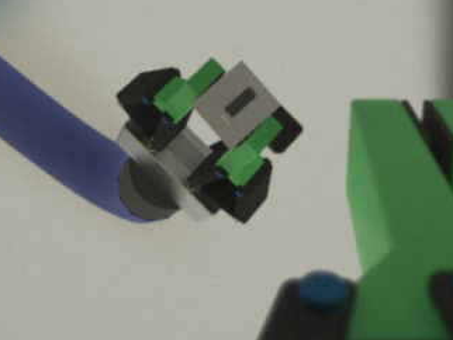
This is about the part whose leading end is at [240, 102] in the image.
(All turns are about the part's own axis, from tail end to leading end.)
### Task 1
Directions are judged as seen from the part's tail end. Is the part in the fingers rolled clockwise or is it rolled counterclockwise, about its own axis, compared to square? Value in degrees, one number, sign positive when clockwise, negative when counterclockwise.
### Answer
-4
